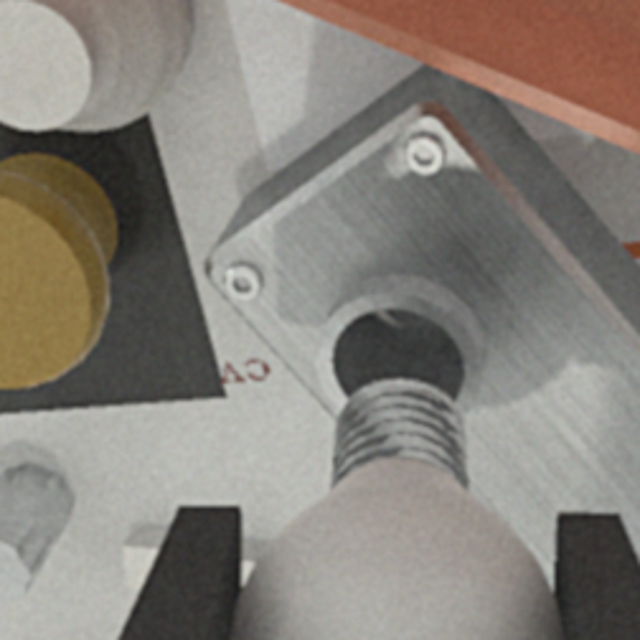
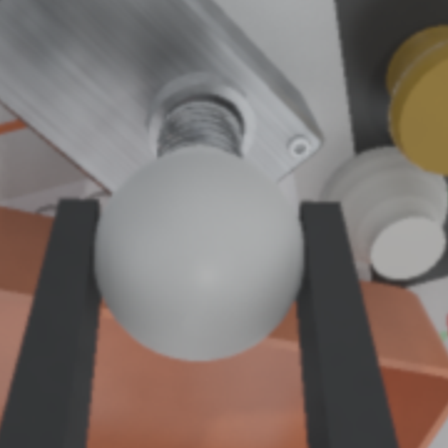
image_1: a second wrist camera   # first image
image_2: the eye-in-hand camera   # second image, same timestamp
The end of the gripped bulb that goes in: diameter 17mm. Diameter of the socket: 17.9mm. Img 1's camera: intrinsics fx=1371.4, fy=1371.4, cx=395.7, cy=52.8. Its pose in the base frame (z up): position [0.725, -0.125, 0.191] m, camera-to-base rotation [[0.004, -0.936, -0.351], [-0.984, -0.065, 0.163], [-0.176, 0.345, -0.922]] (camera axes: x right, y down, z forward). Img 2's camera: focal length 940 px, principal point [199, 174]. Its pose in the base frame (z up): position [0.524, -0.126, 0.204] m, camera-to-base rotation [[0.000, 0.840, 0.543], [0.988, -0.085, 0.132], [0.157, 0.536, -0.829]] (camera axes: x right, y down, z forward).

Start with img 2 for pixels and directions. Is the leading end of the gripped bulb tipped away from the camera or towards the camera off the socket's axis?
Away
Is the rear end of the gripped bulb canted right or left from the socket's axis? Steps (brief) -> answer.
Leading end at [200, 137]
50 mm back along its center line: [198, 304]
If it were straight, that would be at [252, 301]
The difference has a component of 51.6 px left
At about 6.55 px/mm, that's 51.6 / 6.55 = 7.9 mm
Its rear end leans asin(7.9 / 50) = 9° that way, so its leading end points right
=> Left
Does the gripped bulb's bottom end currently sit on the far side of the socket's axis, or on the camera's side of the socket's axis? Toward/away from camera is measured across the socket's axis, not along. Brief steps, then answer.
Img 2: leading end at [200, 137], socket at [202, 131]
Img 1: leading end at [400, 430], socket at [397, 367]
Let g be the gap along the axis, d the offset away from img 2's camera, and s the offset to the right in img 2
s ≈ -0.8 mm
In img 2 it looks 0.9 mm out along the axis: 0.52 g + 0.85 d = 0.9
In img 1 it looks 7.4 mm out along the axis: 0.57 g - 0.71 d + 0.41 s = 7.4
Solving: g = 8.4 mm, d = -4.1 mm
=> Camera's side
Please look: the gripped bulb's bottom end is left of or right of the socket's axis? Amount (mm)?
0.8 mm left
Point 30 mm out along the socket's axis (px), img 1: [351, 515]
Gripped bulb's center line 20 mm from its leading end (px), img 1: [398, 537]
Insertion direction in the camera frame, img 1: [0.18, -0.35, 0.92]
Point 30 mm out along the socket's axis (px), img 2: [229, 214]
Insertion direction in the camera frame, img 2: [-0.16, -0.54, 0.83]
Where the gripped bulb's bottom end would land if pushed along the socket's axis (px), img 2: [193, 116]
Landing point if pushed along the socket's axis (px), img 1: [411, 392]
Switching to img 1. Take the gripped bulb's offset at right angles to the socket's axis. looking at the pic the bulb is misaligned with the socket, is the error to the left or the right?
to the right
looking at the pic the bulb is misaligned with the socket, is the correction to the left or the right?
to the left
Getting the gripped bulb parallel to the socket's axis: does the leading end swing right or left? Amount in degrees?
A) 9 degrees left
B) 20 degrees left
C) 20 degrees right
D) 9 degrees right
D
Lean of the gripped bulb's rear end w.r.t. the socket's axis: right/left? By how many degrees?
9 degrees right
